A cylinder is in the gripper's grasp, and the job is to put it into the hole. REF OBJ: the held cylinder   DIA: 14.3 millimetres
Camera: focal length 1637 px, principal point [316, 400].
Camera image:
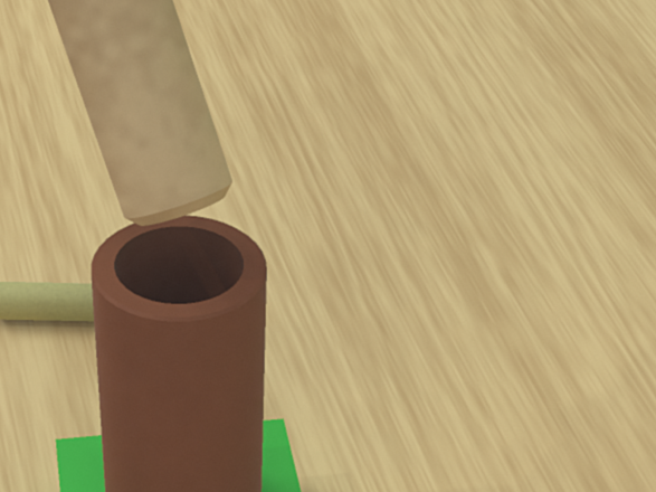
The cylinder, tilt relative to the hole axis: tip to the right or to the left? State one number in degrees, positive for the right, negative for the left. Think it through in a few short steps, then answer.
Tip at [182, 210]
20 mm back along its center line: [129, 54]
If it were straight, that would be at [179, 69]
The difference has a component of 51.2 px to the left
At about 8.41 px/mm, that's 51.2 / 8.41 = 6.1 mm
Its top leans asin(6.1 / 20) = 18° that way, so its tip points to the right
So: 18
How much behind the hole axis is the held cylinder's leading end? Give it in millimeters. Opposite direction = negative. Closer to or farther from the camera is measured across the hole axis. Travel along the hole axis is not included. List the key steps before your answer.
Tip at [182, 210], hole at [179, 264]
Gap along the axis ≈ 7.3 mm
Pushed straight in, it lands at [182, 257]
Its miss has a component of 6.9 px away from the viewer
Scale that way ≈ 4.7 px/mm
Offset = 6.9 / 4.7 = 1.5 mm
So: 1.5
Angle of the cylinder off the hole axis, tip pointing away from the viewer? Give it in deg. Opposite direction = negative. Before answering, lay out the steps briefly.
If it were straight, the cylinder would be seen about 55° from end-on
It's seen about 83° from end-on
Its top leans 83 - 55 = 28° away from the viewer, so its tip points toward the viewer
So: -28
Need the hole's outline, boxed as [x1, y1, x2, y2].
[114, 226, 243, 304]
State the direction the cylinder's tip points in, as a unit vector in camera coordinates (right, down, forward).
[0.30, 0.92, 0.26]
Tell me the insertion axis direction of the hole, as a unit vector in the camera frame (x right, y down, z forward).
[-0.04, 0.75, 0.66]
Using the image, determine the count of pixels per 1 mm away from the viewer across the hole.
4.7
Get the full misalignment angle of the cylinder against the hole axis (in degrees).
32
